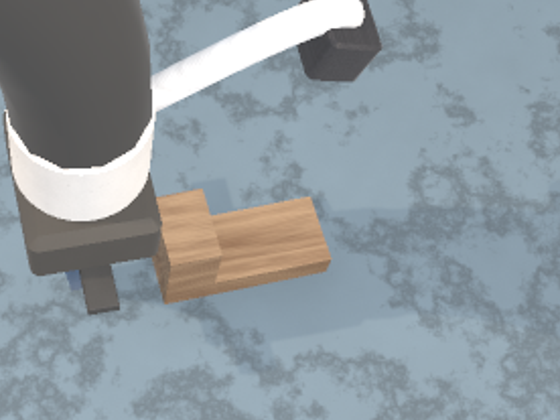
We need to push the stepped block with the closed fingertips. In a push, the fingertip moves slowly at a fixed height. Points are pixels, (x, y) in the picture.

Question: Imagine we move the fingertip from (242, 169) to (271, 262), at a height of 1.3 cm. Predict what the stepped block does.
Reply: It slides, and turns clockwise by about 45° (seen from above).
